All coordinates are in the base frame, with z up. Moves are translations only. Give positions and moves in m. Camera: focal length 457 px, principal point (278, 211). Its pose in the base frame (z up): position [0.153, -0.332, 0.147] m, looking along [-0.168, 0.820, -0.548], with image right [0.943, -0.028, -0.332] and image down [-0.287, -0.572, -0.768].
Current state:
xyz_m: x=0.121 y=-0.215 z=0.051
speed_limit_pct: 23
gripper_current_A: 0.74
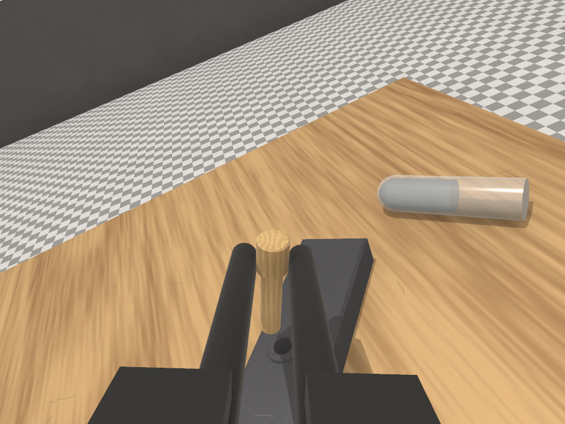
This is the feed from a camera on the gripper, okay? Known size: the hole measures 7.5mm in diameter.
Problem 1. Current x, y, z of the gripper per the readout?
x=0.121 y=-0.215 z=0.051
